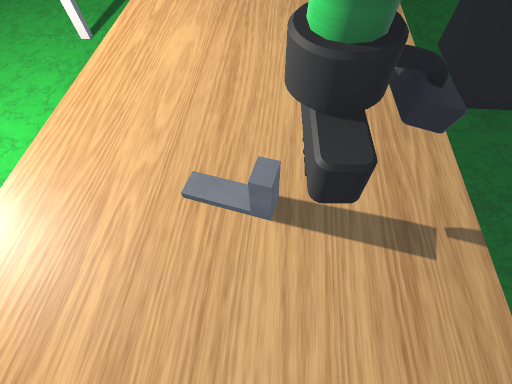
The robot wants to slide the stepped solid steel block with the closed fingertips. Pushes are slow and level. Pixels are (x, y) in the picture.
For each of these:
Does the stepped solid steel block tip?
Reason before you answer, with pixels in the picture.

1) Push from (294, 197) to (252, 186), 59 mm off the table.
Center of mass: (248, 191)
The push is 59 mm up, and the edge of the base is 61 mm past the center of mass.
Tipping takes table friction over about 1.0, and most tables have less.
Answer: No.
